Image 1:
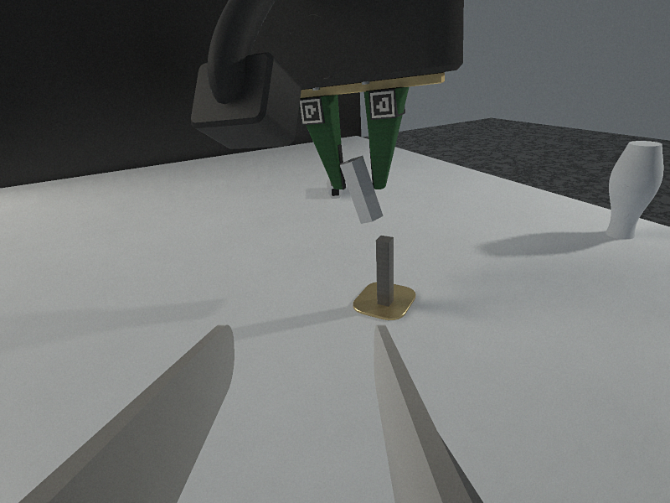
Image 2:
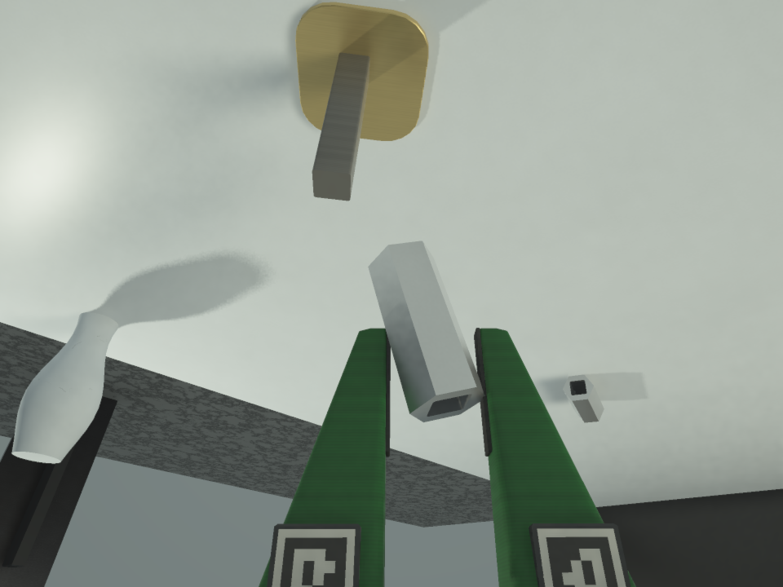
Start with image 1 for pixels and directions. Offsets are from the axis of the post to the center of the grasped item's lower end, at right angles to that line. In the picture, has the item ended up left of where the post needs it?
Yes
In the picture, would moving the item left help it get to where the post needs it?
No
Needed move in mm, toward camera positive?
30.2 mm
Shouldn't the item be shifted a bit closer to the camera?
Yes
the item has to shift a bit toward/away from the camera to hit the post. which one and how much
toward, 30.2 mm
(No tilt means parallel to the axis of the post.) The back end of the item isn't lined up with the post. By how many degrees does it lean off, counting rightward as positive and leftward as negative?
-17°
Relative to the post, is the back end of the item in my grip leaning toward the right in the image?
No
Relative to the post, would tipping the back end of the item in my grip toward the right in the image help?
Yes
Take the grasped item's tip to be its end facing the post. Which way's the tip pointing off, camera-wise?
Toward the camera.
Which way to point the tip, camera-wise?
Away from the camera.
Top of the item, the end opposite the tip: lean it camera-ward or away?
Camera-ward
